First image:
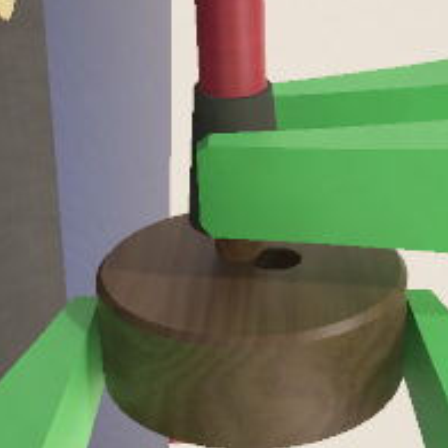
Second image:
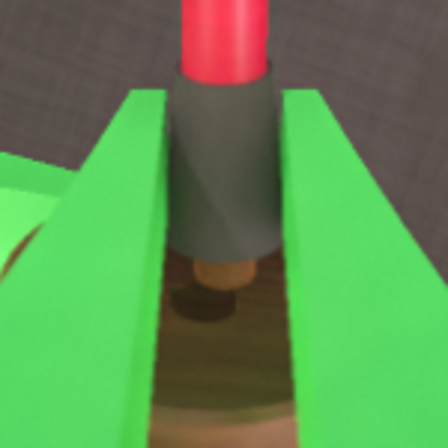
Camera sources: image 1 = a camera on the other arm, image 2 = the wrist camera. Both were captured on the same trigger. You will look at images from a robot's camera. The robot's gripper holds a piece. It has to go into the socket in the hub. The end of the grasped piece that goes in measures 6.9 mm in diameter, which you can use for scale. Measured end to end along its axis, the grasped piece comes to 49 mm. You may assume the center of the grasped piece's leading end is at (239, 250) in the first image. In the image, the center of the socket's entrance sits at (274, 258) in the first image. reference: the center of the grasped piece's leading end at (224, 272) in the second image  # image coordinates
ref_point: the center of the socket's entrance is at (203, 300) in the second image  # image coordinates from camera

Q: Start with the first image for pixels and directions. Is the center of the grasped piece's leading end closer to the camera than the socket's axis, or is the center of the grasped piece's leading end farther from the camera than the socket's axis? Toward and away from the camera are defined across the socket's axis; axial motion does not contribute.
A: farther
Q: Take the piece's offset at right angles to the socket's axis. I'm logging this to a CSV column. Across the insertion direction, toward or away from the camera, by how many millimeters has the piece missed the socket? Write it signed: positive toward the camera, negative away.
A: -2.1
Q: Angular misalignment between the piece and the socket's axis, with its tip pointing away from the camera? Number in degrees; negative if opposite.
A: 5
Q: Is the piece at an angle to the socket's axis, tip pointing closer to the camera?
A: no
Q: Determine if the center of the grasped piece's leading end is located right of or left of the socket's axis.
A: left
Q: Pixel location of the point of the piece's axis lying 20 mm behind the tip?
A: (234, 123)
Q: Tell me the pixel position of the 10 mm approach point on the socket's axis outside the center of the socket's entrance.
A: (273, 193)
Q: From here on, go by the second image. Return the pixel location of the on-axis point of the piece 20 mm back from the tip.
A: (224, 112)
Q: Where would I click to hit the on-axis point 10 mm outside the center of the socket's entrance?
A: (210, 221)
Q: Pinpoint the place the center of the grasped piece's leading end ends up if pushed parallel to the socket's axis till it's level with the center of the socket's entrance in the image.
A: (224, 276)
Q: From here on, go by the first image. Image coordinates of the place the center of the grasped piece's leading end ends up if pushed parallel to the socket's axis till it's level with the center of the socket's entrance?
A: (239, 252)
